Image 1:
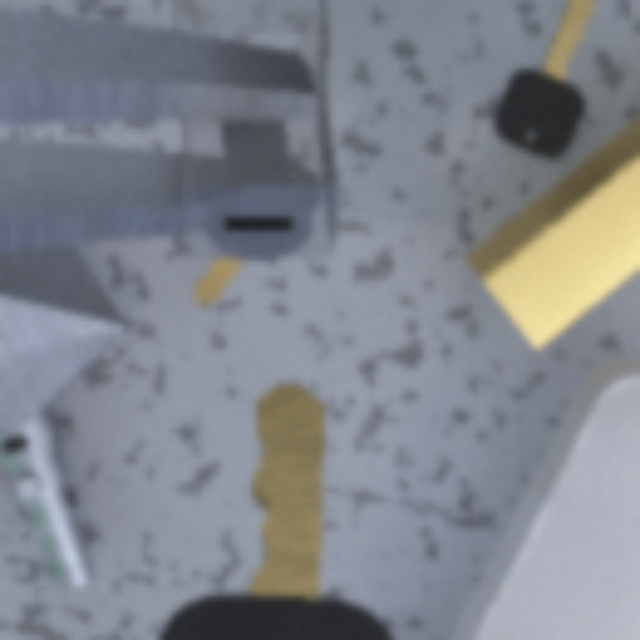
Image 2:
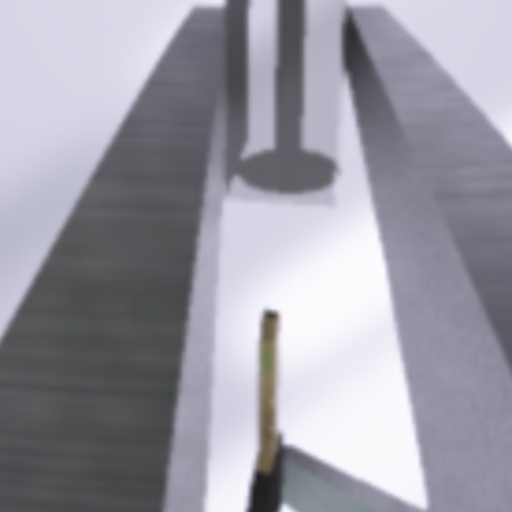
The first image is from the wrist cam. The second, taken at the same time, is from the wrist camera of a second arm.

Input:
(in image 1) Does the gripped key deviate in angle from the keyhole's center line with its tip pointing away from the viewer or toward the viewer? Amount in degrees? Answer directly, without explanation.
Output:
1 degree away
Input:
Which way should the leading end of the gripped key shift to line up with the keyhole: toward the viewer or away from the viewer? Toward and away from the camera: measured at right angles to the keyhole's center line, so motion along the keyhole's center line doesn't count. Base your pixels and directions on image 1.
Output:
Toward
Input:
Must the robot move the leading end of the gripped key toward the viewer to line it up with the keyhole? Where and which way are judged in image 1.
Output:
Yes
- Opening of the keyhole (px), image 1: (259, 223)
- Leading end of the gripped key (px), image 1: (289, 389)
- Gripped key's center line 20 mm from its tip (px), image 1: (282, 529)
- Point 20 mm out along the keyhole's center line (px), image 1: (265, 336)
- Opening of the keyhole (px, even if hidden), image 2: (288, 170)
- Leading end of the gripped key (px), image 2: (270, 313)
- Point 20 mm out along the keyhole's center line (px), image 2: (285, 289)
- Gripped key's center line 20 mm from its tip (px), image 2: (267, 415)
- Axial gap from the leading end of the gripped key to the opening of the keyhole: 26 mm
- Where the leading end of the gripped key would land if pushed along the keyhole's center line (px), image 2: (273, 160)
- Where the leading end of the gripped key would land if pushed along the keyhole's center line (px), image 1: (278, 236)
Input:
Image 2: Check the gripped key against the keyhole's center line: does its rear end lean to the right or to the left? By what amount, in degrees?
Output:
0 degrees
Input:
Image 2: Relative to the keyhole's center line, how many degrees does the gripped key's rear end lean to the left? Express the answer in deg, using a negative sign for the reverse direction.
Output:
0
